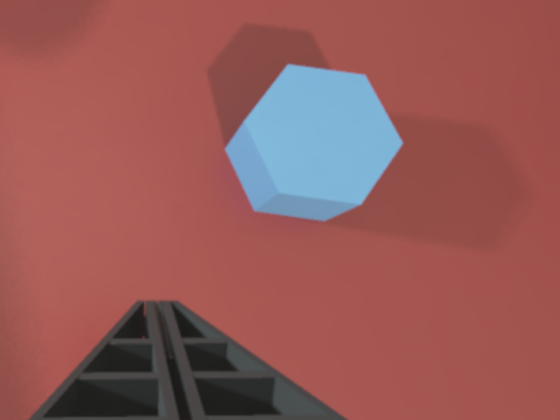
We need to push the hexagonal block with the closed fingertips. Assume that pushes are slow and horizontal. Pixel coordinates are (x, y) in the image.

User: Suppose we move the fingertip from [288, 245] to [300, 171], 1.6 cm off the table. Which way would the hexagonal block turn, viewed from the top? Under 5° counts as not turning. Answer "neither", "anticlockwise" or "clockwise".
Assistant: neither
